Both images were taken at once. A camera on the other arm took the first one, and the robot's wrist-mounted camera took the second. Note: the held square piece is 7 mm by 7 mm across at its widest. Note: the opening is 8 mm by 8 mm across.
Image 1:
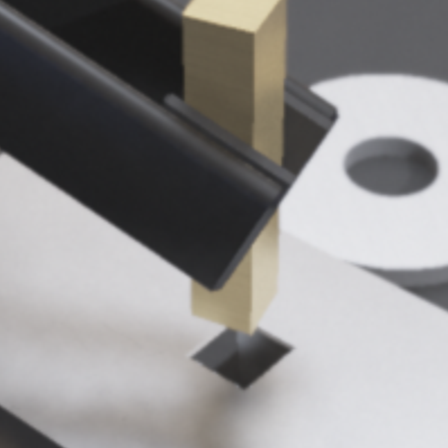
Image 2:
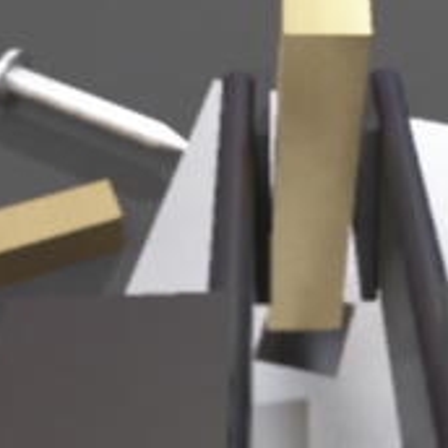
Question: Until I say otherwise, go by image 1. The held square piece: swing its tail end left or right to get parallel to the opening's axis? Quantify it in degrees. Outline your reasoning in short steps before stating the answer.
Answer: Tip at (234, 303)
30 mm back along its center line: (234, 80)
If it were straight, that would be at (224, 70)
The difference has a component of 9.8 px right
At about 10.68 px/mm, that's 9.8 / 10.68 = 0.9 mm
Its tail end leans asin(0.9 / 30) = 2° that way, so its tip points left
Answer: 2° left

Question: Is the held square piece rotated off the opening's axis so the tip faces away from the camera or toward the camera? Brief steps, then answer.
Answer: Tip at (234, 303)
30 mm back along its center line: (234, 80)
If it were straight, that would be at (224, 70)
The difference has a component of 10.4 px toward the camera
At about 6.03 px/mm, that's 10.4 / 6.03 = 1.7 mm
Its tail end leans asin(1.7 / 30) = 3° that way, so its tip points away from the camera
Answer: Away

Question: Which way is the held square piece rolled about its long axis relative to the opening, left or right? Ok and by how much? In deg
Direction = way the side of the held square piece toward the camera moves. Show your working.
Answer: Across its tip, its midline runs from (204, 294) to (264, 313)
Matched to the opening, that would run from (210, 288) to (259, 318)
So it's rolled about 16° right
Answer: 16° right
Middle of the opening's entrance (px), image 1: (240, 351)
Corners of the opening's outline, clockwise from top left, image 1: (189, 355), (236, 317), (292, 347), (244, 387)
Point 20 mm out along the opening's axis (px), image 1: (234, 210)
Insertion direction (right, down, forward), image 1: [0.12, 0.72, 0.69]
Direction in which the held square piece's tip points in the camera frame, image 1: [0.09, 0.68, 0.73]
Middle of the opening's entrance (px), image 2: (304, 331)
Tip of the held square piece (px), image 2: (303, 298)
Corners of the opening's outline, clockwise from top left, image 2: (277, 290), (352, 306), (333, 375), (255, 358)
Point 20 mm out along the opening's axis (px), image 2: (307, 209)
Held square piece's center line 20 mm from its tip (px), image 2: (314, 159)
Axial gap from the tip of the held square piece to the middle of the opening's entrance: 6.7 mm
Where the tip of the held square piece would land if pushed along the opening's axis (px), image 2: (302, 337)
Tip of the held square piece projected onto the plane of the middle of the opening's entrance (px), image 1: (236, 348)
